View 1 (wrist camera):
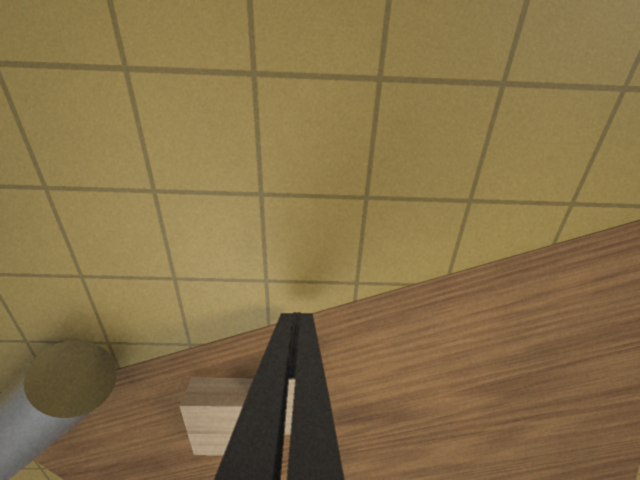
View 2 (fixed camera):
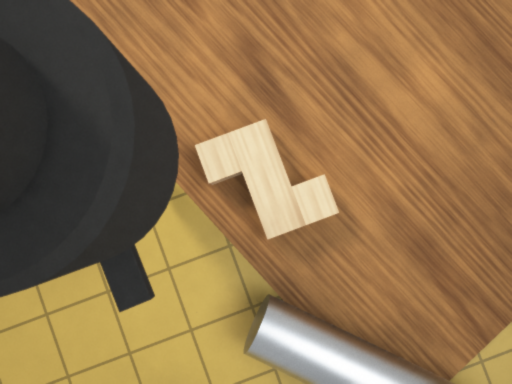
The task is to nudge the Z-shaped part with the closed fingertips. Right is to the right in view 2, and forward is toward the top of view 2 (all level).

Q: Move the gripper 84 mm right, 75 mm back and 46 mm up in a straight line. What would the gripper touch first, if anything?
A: Nothing
